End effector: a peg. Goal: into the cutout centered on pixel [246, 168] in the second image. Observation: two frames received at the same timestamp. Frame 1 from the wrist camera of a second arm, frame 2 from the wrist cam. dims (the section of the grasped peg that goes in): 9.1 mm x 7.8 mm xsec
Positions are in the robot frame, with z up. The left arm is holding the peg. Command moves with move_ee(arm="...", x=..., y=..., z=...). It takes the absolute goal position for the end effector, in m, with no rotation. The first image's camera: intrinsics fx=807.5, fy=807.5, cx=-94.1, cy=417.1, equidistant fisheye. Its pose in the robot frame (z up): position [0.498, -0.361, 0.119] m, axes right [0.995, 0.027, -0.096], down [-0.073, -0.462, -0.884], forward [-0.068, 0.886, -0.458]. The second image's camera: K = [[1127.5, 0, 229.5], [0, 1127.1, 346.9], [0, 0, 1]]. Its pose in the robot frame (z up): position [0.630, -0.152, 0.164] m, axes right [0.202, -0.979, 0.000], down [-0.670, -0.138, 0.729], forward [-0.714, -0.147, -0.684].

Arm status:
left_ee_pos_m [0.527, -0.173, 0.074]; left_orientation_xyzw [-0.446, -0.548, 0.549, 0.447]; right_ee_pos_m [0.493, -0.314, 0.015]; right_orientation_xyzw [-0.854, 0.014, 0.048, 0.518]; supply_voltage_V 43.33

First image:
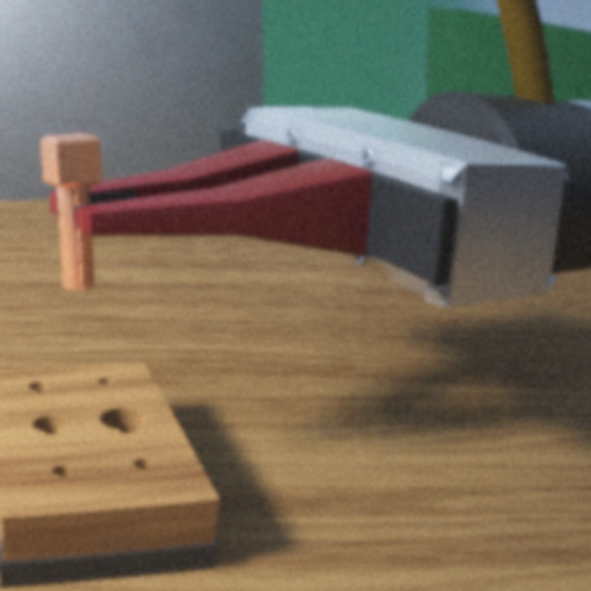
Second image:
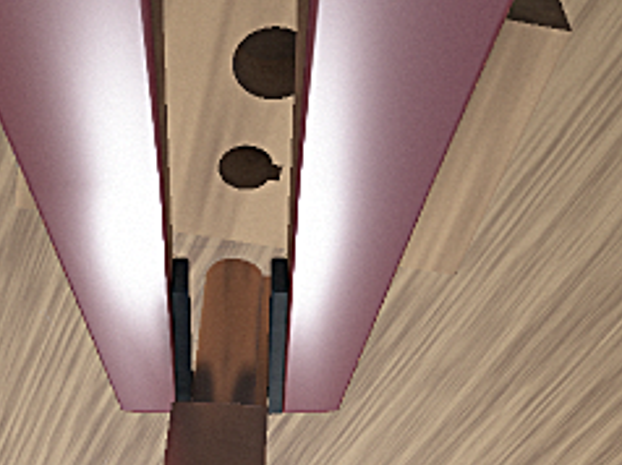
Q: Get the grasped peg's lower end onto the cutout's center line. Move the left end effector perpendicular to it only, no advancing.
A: move_ee(arm="left", x=0.518, y=-0.177, z=0.074)
